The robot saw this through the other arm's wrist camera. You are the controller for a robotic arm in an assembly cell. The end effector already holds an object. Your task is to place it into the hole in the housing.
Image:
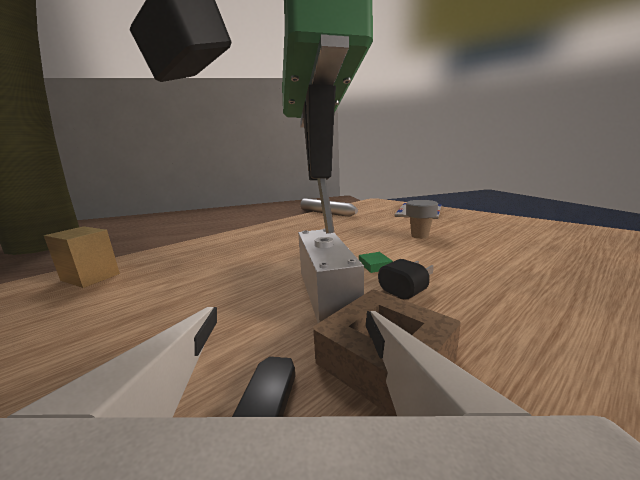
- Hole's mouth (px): (323, 239)
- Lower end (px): (330, 233)
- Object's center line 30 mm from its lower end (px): (323, 190)
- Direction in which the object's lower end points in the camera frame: [0.16, 0.98, 0.09]
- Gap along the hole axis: 4.2 mm
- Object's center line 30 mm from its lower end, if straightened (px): (328, 190)
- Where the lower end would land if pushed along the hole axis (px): (330, 238)
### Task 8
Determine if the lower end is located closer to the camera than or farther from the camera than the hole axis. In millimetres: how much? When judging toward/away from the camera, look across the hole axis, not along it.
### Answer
Unclear from this view: somewhere between 2.0 mm closer and 8.0 mm farther. I'd look again from closer, or from another side.
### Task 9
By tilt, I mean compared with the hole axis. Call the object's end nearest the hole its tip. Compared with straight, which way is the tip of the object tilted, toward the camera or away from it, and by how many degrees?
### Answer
Toward the camera, 13°
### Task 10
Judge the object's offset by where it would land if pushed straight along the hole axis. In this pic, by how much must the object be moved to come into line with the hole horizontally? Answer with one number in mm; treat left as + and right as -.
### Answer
+4.7 mm
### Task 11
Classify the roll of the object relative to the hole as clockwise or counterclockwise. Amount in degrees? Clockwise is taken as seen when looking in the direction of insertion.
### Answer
Unclear from this view: somewhere between 25° clockwise and 28° counterclockwise. A closer look or another angle would help.
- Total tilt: 14°
